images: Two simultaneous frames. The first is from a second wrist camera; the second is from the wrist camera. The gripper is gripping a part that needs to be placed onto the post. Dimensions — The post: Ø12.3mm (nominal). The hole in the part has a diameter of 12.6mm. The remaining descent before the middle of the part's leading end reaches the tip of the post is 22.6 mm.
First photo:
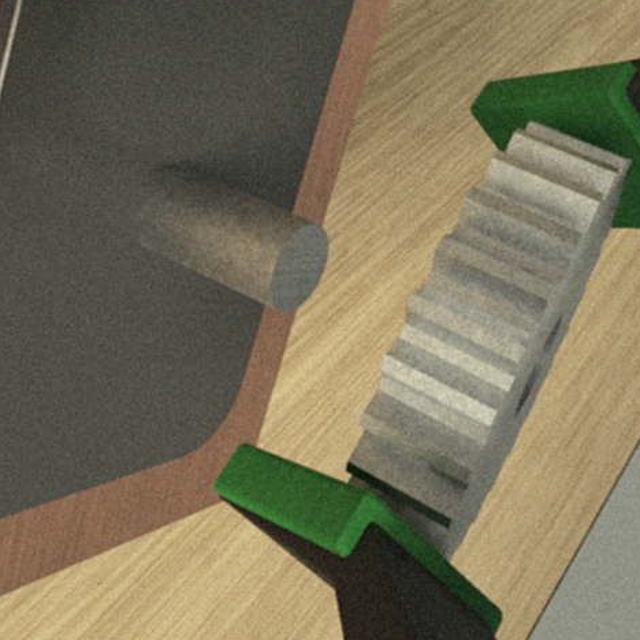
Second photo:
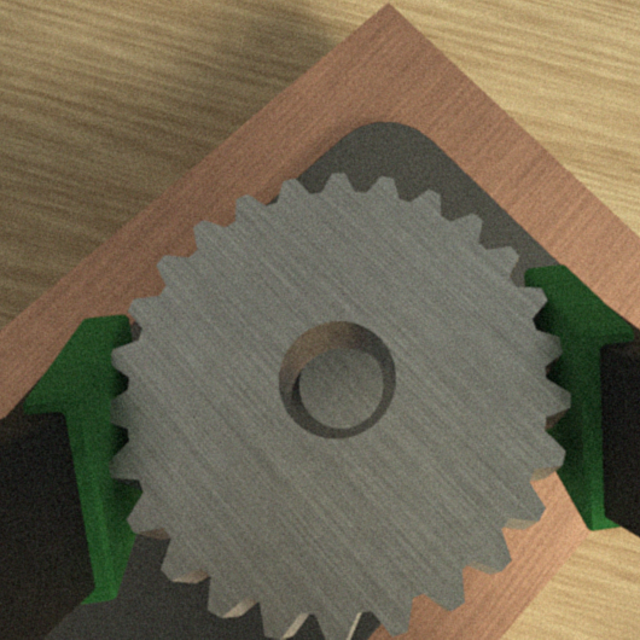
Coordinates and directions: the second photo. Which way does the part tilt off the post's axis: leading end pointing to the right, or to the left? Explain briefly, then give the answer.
Leading end at [343, 400]
10 mm back along its center line: [337, 380]
If it were straight, that would be at [343, 396]
The difference has a component of 5.5 px to the left
At about 9.28 px/mm, that's 5.5 / 9.28 = 0.6 mm
Its rear end leans asin(0.6 / 10) = 3° that way, so its leading end points to the right
So: right
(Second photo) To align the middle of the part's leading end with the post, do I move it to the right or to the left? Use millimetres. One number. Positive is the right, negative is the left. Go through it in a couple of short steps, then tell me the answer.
Leading end at [343, 400], post at [341, 384]
Gap along the axis ≈ 22.6 mm
Pushed straight on, it lands at [343, 405]
Its miss has a component of 2.0 px to the right
Scale that way ≈ 6.84 px/mm
Offset = 2.0 / 6.84 = 0.3 mm
So: -0.3
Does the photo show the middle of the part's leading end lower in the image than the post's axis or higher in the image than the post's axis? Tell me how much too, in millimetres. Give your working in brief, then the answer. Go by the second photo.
Leading end at [343, 400], post at [341, 384]
Gap along the axis ≈ 22.6 mm
Pushed straight on, it lands at [343, 405]
Its miss has a component of 21.6 px toward the bottom of the picture
Scale that way ≈ 7.07 px/mm
Offset = 21.6 / 7.07 = 3.1 mm
So: lower, 3.1 mm
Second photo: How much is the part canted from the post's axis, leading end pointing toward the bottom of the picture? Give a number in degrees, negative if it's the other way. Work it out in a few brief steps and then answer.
Leading end at [343, 400]
10 mm back along its center line: [337, 380]
If it were straight, that would be at [343, 396]
The difference has a component of 16.8 px toward the top of the picture
At about 9.57 px/mm, that's 16.8 / 9.57 = 1.8 mm
Its rear end leans asin(1.8 / 10) = 10° that way, so its leading end points toward the bottom of the picture
So: 10
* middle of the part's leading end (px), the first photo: [450, 323]
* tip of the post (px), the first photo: [300, 268]
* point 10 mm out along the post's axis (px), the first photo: [364, 296]
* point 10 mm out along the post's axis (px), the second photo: [341, 380]
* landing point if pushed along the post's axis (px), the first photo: [294, 254]
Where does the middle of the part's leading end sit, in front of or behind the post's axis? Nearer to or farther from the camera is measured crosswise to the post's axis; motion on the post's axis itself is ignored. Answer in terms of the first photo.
in front
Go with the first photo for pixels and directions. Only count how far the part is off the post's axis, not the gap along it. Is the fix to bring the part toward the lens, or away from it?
Away from the lens, 2.8 mm.
